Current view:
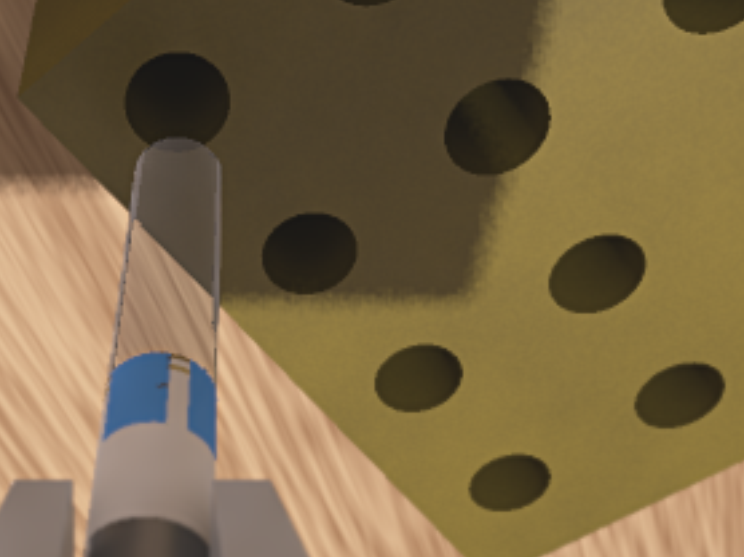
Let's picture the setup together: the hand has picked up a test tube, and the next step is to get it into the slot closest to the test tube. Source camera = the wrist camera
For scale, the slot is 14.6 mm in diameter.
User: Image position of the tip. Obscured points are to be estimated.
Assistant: (178, 174)
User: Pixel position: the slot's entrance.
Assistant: (177, 103)
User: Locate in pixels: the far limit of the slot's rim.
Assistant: (179, 152)
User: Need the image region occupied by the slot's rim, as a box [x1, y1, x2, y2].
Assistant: [124, 51, 230, 152]
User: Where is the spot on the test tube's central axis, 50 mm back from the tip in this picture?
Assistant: (158, 427)
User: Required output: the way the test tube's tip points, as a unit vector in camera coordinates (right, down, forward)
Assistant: [0.06, -0.70, 0.72]
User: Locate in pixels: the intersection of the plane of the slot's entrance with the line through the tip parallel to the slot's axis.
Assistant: (176, 134)
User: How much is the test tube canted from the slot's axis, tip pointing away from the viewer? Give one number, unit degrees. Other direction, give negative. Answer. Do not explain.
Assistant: -1
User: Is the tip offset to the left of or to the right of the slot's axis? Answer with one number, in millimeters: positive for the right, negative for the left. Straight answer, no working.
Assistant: -0.2
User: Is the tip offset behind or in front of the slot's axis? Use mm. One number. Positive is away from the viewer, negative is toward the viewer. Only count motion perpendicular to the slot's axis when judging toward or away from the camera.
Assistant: 4.6
